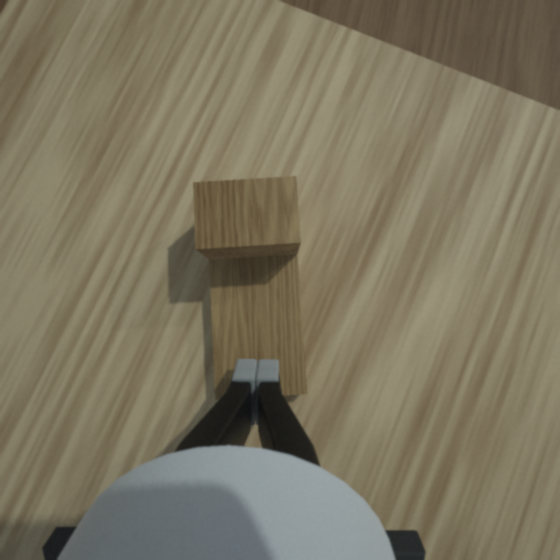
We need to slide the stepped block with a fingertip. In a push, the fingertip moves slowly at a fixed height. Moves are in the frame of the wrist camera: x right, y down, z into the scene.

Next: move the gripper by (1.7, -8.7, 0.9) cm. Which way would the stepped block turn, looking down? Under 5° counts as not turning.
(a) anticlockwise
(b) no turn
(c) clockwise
a

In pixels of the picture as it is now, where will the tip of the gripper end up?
(293, 207)

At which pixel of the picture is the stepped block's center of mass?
(253, 266)
